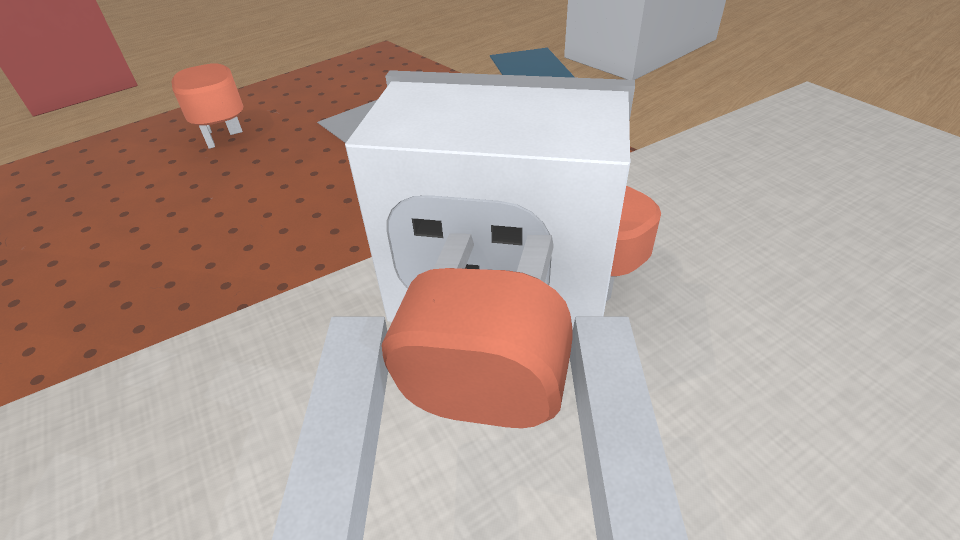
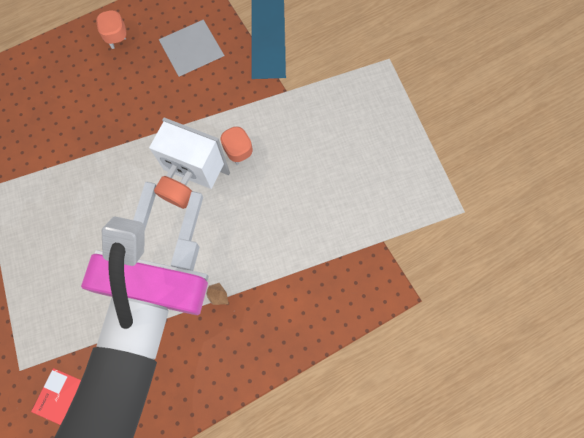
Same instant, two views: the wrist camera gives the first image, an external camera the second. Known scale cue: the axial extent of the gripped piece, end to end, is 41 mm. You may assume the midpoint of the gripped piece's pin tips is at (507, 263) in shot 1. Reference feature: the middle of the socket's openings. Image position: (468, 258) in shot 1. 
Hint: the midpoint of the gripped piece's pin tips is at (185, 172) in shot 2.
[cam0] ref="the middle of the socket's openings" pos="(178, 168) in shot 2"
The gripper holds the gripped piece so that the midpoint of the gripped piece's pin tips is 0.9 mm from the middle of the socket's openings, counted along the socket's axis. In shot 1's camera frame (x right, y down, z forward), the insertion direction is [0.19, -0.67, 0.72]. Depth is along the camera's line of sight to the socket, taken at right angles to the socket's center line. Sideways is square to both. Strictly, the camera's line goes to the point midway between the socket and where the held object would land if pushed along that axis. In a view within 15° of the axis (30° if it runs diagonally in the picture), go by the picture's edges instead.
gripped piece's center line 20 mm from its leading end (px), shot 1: (489, 319)
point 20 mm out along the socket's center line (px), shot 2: (170, 182)
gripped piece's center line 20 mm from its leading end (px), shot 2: (177, 186)
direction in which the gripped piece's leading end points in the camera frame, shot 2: [0.45, -0.87, 0.20]
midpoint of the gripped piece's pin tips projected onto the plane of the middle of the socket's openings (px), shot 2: (186, 171)
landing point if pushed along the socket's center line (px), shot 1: (507, 261)
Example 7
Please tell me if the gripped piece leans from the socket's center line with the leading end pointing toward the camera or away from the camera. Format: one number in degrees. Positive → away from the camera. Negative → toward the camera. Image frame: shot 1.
-5
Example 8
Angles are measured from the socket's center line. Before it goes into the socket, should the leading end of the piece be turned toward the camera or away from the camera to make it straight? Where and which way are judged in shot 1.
away
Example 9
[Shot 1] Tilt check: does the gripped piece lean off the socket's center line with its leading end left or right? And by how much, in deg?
right, 3°
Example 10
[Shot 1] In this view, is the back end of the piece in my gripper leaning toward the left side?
Yes
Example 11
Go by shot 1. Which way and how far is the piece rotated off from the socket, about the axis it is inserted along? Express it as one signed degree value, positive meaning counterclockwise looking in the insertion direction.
+9°
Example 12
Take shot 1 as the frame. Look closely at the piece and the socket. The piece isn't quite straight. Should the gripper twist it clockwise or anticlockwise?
clockwise
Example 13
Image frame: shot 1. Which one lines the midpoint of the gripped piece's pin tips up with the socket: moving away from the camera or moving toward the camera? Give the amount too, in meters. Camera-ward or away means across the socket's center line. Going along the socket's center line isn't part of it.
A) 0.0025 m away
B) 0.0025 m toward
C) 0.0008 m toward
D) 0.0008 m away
A
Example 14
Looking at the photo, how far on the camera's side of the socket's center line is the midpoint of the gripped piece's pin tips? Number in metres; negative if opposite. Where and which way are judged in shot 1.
0.0025
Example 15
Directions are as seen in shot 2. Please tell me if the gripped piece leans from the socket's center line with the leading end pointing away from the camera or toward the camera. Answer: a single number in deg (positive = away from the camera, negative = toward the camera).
-5
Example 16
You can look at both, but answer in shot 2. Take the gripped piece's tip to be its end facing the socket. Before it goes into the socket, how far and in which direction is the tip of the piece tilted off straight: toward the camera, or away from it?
5° toward the camera
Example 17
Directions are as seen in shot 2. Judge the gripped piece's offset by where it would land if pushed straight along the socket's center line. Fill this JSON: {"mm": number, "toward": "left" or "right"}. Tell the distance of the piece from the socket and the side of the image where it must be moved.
{"mm": 10.4, "toward": "left"}
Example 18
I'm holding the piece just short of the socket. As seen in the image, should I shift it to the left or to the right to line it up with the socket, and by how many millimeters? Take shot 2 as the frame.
To the left, 10.4 mm
